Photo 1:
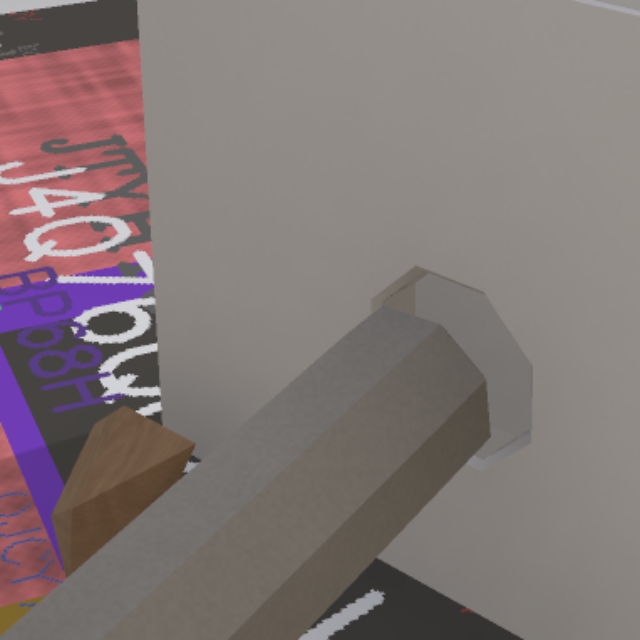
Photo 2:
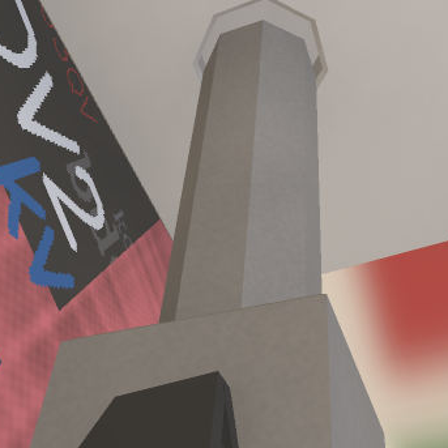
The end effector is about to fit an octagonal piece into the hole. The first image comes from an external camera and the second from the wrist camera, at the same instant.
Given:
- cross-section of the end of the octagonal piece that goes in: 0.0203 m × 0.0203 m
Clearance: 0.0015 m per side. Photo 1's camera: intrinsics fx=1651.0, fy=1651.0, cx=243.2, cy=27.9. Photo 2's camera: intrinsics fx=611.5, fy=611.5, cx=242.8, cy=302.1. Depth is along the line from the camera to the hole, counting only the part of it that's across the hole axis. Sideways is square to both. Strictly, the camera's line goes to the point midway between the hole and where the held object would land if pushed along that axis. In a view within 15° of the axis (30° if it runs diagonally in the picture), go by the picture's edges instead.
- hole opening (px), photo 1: [448, 368]
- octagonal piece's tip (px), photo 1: [423, 378]
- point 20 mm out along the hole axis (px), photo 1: [342, 435]
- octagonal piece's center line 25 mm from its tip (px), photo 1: [302, 493]
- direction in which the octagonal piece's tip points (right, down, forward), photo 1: [0.63, -0.38, 0.68]
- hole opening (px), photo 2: [260, 67]
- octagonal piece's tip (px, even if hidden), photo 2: [260, 71]
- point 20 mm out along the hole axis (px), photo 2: [265, 115]
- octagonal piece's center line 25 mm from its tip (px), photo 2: [253, 152]
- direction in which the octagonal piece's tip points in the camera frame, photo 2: [0.06, -0.78, 0.62]
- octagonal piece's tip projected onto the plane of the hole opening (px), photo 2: [259, 63]
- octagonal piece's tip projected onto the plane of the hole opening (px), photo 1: [442, 366]
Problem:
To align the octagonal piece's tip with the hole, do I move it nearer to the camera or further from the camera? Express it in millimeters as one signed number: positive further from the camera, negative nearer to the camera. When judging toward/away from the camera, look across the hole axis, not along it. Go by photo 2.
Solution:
0.9
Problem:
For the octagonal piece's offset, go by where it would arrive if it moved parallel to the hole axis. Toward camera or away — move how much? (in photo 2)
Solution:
0.9 mm away from the camera.
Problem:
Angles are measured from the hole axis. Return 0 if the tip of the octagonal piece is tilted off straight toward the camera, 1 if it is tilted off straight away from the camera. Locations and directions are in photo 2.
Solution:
0
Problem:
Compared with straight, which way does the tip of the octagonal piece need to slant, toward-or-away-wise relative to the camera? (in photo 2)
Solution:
Away from the camera
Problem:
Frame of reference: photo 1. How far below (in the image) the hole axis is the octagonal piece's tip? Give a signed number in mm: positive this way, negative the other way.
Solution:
-0.6
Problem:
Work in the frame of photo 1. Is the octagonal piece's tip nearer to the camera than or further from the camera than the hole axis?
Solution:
further
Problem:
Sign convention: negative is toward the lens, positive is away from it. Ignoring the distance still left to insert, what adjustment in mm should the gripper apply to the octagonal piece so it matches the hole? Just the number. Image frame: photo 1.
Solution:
-0.7
